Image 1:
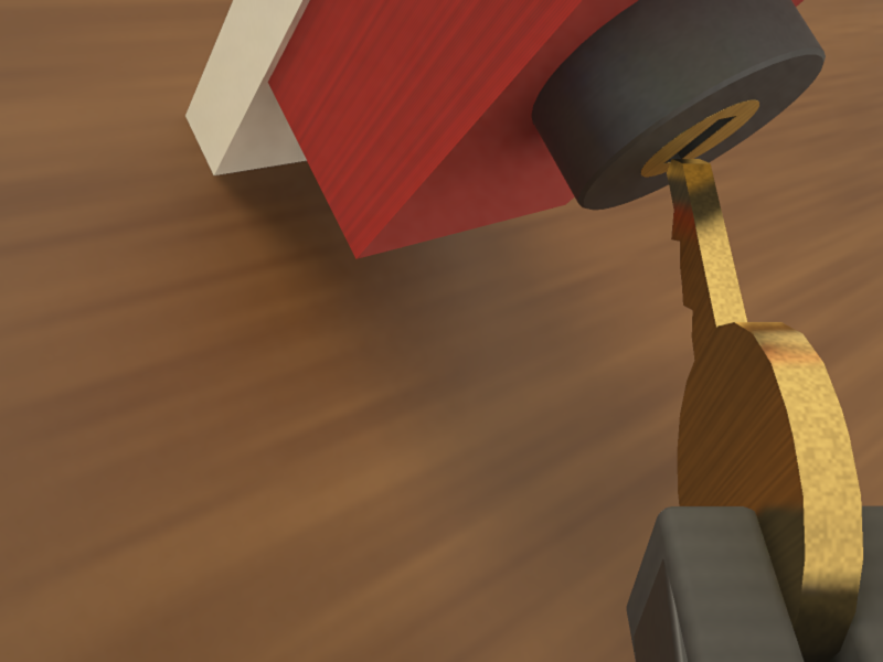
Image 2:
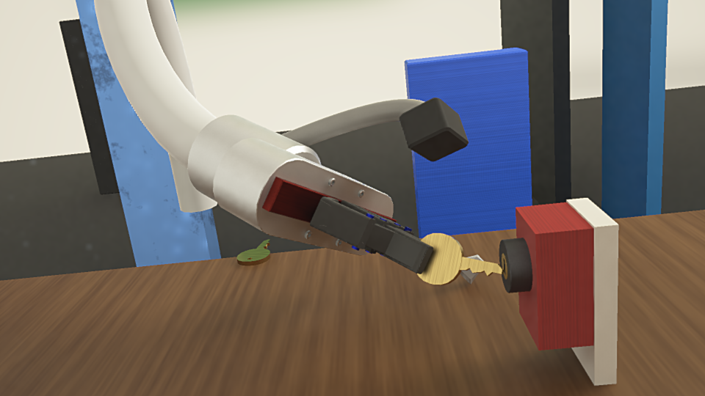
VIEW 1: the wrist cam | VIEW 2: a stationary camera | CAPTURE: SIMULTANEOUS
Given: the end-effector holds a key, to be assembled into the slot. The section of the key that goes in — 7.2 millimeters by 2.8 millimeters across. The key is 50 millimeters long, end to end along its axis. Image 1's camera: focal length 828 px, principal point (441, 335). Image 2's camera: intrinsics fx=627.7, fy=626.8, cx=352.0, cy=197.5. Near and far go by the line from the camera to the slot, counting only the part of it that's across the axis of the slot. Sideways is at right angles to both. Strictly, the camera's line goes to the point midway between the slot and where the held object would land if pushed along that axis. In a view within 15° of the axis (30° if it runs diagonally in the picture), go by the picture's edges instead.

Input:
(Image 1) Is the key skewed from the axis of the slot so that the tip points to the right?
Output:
Yes
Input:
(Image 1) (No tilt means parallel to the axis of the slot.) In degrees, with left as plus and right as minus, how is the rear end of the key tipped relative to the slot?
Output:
+13.0°
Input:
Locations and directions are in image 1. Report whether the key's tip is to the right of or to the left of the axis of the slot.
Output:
Left
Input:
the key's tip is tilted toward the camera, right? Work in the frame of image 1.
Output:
no
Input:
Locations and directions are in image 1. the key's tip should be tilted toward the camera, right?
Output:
yes
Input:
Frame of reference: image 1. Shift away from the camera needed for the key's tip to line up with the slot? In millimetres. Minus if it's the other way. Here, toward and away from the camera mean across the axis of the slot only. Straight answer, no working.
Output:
-1.6
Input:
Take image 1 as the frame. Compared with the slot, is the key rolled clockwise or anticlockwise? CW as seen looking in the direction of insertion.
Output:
Anticlockwise
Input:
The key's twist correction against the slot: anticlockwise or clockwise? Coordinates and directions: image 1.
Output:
The twist correction is clockwise.
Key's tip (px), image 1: (682, 165)
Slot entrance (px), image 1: (698, 140)
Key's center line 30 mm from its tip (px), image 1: (736, 427)
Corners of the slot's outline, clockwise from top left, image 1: (662, 163), (718, 118), (737, 115), (681, 159)
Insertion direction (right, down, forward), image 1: [-0.45, -0.88, 0.17]
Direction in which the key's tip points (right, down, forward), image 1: [-0.01, -0.86, 0.52]
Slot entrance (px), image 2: (504, 266)
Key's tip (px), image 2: (502, 272)
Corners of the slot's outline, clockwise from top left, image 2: (503, 257), (505, 260), (505, 274), (504, 272)
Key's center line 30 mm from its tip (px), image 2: (448, 261)
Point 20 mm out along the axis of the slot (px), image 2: (465, 270)
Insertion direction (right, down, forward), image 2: [0.99, -0.10, -0.05]
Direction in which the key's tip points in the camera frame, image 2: [0.83, 0.13, -0.54]
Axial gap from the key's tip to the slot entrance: 1.1 mm
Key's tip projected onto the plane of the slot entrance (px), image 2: (504, 271)
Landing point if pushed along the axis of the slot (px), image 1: (677, 157)
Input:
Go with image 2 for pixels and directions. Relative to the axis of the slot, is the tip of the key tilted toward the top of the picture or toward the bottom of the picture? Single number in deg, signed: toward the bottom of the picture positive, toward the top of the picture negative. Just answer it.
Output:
16.3
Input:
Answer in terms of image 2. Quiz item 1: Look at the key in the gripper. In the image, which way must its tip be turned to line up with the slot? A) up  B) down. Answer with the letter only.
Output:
A
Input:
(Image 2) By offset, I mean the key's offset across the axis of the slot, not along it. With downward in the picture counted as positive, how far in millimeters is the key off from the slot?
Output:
+2.8 mm
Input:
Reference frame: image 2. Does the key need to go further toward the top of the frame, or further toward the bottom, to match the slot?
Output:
Further toward the top
